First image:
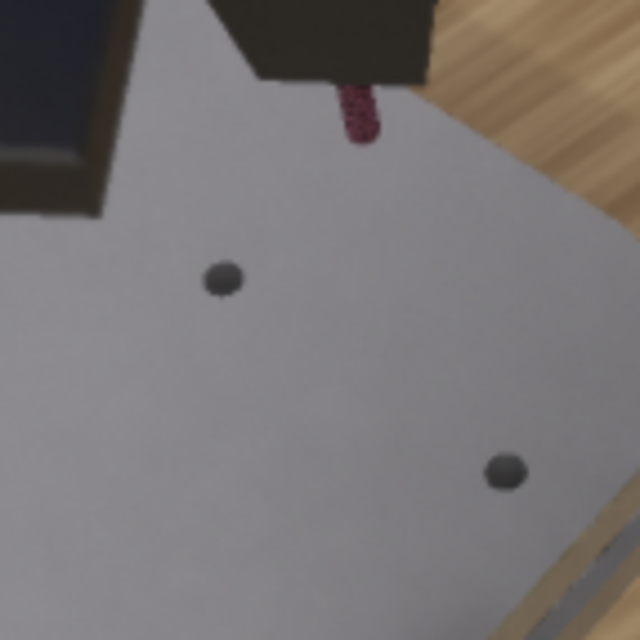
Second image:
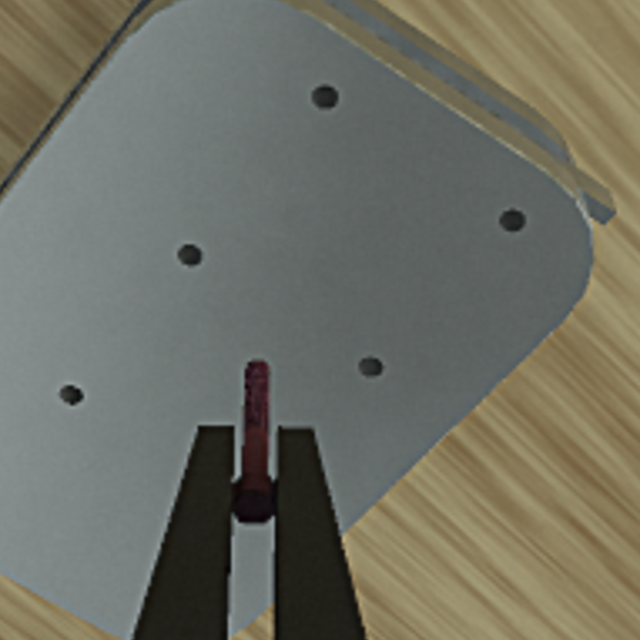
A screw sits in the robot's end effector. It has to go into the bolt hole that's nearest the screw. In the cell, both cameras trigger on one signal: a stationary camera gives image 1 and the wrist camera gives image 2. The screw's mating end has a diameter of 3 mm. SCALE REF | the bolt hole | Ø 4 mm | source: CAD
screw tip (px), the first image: (363, 131)
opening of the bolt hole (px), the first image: (505, 472)
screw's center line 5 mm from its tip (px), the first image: (356, 98)
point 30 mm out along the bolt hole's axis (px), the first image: (484, 290)
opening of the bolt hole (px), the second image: (325, 97)
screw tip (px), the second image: (257, 368)
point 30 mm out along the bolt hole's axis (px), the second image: (315, 223)
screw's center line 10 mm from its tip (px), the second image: (255, 435)
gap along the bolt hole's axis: 45 mm
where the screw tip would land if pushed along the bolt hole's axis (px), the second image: (284, 152)
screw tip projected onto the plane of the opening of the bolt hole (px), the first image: (407, 414)

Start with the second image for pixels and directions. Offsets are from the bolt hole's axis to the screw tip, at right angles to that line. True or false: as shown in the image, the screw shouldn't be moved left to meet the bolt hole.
True

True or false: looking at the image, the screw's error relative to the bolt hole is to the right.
False

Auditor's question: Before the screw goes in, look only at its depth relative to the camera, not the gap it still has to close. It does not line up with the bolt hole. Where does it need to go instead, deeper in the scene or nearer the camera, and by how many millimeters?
Nearer the camera, 10 mm

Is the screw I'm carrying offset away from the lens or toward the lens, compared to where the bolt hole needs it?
It's offset away from the lens.

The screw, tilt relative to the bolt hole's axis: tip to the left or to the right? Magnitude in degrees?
4 deg left

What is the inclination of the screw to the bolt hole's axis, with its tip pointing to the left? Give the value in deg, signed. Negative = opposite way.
4
